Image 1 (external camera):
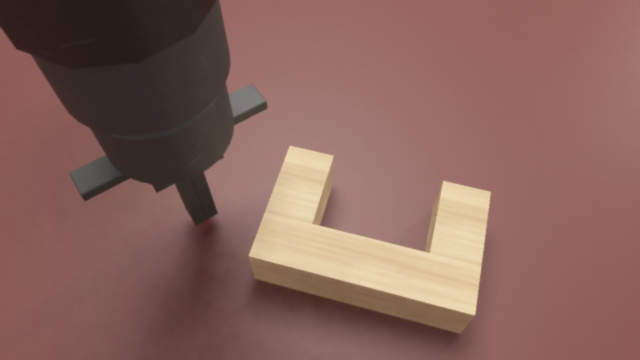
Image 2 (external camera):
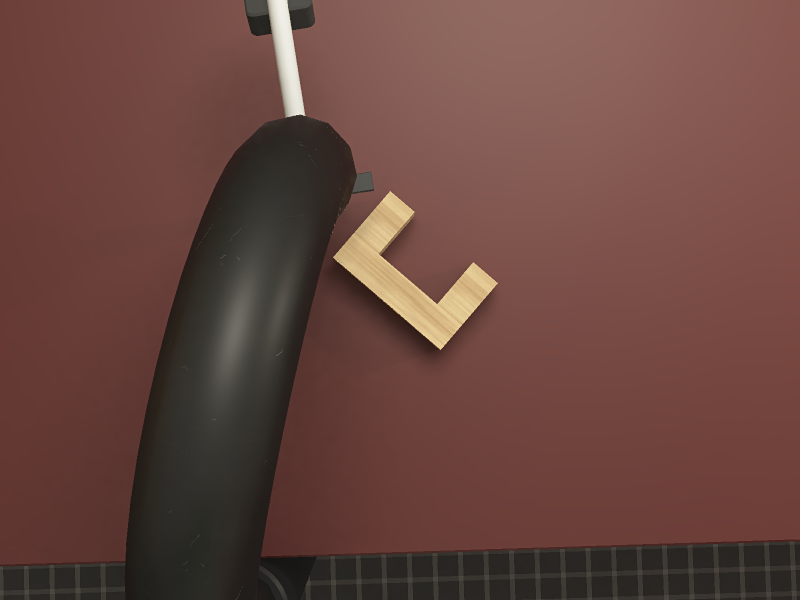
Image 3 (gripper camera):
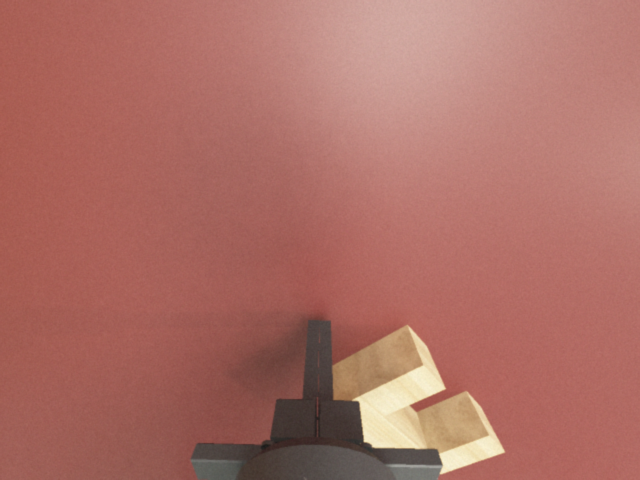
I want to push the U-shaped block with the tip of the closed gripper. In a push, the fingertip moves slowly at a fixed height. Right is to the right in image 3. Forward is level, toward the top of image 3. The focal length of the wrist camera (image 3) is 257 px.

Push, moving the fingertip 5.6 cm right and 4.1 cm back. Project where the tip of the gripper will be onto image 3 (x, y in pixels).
[399, 370]

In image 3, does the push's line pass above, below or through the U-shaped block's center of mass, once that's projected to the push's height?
Above it

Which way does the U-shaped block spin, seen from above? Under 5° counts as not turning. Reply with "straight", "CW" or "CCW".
CW
